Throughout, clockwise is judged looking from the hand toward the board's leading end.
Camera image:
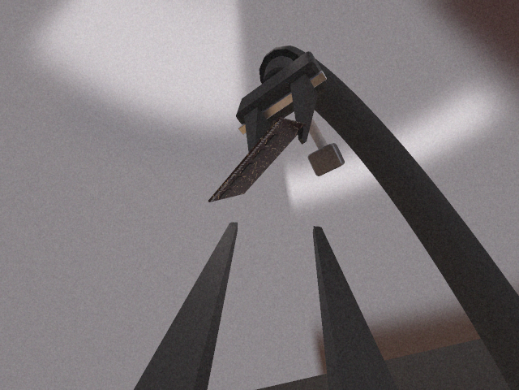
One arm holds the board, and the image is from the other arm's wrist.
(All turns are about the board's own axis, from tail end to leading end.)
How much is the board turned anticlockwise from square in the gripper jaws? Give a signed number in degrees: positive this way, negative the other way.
-16
